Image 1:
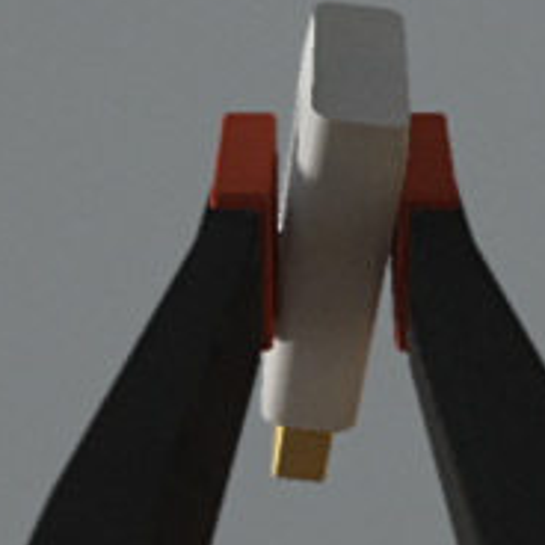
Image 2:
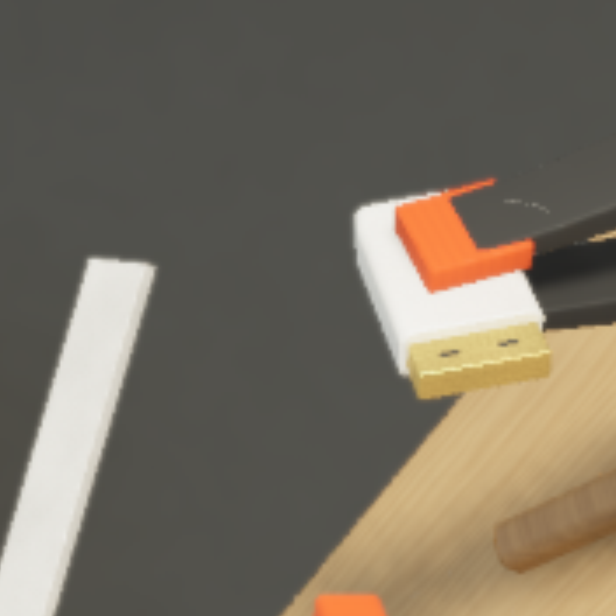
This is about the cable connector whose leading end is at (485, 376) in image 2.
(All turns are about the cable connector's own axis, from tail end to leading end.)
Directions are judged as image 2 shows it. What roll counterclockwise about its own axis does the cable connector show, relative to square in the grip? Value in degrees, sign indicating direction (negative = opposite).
0
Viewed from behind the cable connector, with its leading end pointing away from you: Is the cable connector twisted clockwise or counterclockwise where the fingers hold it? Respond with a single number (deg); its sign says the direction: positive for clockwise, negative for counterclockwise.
0
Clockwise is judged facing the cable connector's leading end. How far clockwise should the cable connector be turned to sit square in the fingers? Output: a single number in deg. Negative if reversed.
0
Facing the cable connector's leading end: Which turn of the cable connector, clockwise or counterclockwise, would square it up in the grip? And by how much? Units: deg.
0°
